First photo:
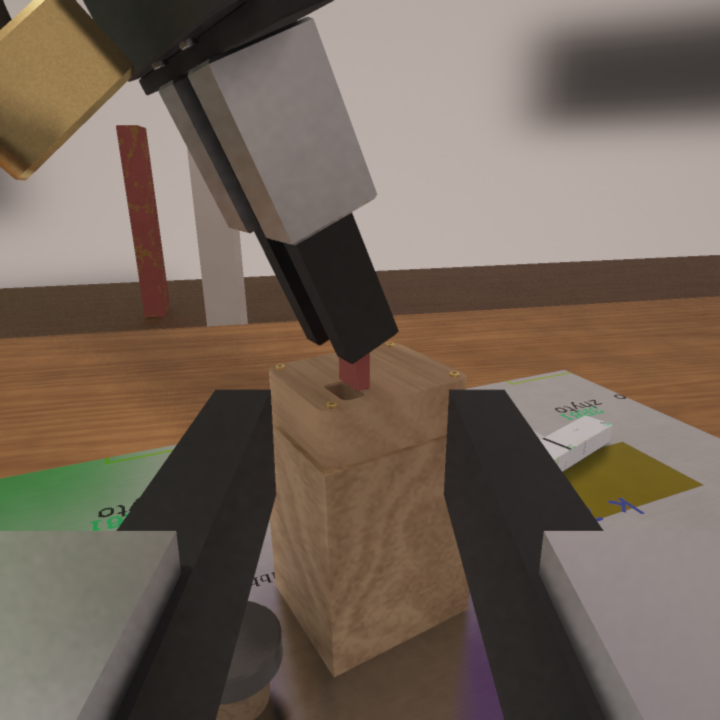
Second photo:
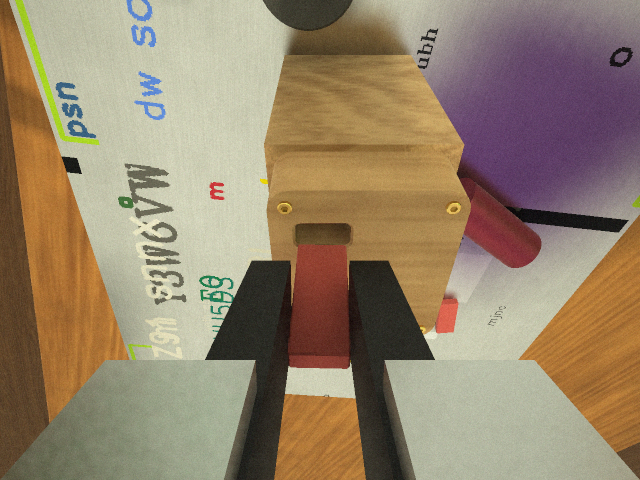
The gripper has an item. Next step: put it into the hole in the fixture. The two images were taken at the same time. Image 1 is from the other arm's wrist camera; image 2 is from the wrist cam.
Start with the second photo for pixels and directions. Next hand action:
Move the item 5 mm towards the camera. Then guide it straight in.
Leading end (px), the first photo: (354, 383)
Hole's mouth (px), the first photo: (343, 390)
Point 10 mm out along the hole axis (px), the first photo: (342, 366)
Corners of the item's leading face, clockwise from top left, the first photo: (339, 379), (351, 376), (369, 388), (357, 391)
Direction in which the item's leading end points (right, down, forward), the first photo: [0.01, 0.94, 0.35]
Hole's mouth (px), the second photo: (322, 235)
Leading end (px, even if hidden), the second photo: (322, 251)
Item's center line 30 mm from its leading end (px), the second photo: (319, 330)
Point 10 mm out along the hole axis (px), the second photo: (323, 258)
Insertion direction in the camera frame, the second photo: [0.00, -0.65, 0.76]
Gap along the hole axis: 2 mm
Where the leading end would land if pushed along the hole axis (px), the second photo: (322, 247)
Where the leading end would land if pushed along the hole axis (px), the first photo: (354, 388)
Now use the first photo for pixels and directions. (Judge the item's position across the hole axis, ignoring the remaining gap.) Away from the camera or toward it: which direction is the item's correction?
Toward the camera.
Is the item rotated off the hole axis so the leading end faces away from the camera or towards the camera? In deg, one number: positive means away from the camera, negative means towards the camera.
+1
